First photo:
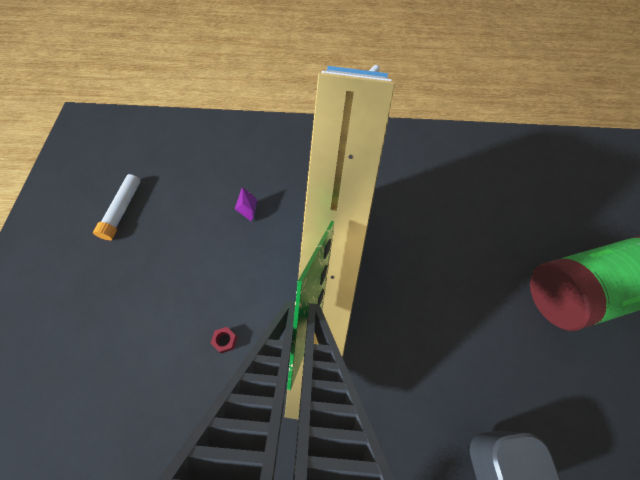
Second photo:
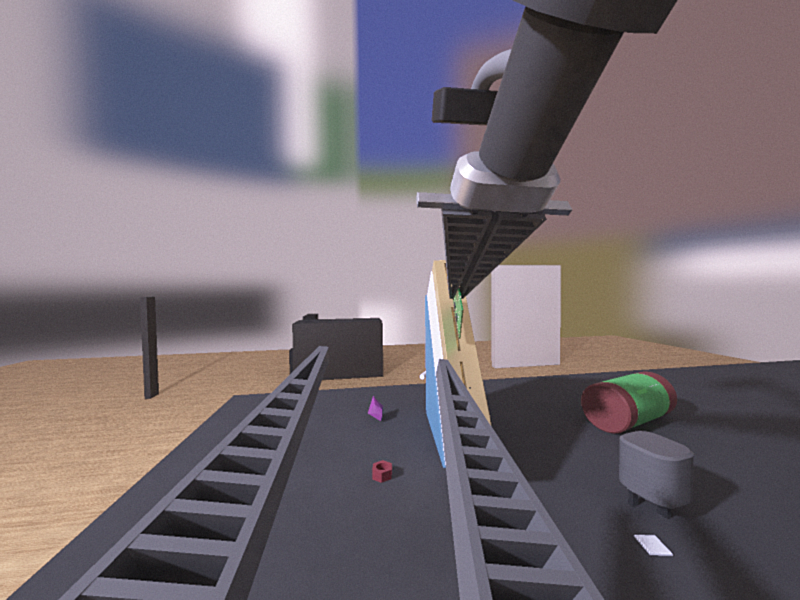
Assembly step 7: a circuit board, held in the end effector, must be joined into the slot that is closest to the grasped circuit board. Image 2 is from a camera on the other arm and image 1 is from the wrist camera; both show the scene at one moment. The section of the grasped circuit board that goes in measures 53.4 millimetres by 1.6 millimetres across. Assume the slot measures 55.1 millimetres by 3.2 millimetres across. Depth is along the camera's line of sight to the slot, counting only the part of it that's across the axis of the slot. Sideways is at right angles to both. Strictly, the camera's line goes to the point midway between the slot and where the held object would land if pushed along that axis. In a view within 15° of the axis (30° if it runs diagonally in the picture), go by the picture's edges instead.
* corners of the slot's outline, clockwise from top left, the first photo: [327, 230], [333, 231], [321, 315], [316, 314]

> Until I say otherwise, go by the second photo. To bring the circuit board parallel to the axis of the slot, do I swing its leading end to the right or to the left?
left

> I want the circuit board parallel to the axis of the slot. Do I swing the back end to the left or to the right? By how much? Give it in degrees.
7° right
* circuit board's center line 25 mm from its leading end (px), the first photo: [314, 294]
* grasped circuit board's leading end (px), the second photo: [456, 316]

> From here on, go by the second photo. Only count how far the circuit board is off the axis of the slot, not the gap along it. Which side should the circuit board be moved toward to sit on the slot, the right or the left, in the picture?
right

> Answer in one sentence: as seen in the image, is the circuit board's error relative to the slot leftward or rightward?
Its error is leftward.

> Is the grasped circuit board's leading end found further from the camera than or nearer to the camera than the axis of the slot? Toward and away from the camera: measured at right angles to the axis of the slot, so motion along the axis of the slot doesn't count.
further

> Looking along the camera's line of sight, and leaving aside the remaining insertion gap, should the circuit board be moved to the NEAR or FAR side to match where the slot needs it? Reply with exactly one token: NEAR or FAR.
NEAR

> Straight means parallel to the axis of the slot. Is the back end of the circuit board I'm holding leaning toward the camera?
Yes.

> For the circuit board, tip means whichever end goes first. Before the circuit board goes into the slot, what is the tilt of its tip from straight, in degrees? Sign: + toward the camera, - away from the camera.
-3°
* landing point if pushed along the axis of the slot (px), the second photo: [455, 320]
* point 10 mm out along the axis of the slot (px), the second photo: [457, 323]
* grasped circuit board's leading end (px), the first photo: [326, 267]
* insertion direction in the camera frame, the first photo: [0.10, -0.44, 0.89]
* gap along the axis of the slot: 7.2 mm
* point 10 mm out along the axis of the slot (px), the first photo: [322, 286]
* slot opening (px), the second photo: [455, 328]
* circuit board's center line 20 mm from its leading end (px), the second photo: [456, 307]
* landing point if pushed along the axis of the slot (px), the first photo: [327, 260]
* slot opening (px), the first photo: [324, 275]
